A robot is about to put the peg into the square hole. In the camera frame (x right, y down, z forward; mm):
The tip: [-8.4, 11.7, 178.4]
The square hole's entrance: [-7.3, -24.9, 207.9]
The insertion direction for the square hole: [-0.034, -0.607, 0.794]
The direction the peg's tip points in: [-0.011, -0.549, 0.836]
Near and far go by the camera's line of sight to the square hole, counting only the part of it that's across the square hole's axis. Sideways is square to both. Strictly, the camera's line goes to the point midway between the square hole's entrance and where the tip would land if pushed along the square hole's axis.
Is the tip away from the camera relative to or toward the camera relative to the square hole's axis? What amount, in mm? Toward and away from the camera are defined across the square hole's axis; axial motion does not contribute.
away, 11.3 mm

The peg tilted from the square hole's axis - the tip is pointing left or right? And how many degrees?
right, 1°

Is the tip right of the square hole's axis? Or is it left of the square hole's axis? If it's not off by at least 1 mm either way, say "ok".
left

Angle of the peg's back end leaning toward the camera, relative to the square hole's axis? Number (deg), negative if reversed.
4
